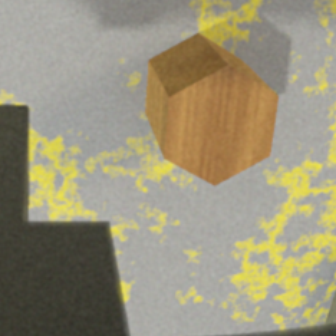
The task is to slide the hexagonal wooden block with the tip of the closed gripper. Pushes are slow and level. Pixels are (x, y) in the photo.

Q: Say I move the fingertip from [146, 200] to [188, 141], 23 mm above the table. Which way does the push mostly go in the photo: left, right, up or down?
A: up

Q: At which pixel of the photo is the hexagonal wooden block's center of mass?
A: [207, 105]

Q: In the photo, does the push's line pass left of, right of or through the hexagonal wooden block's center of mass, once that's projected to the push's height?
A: Through it

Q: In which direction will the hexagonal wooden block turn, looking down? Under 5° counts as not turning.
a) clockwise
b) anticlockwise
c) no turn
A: c
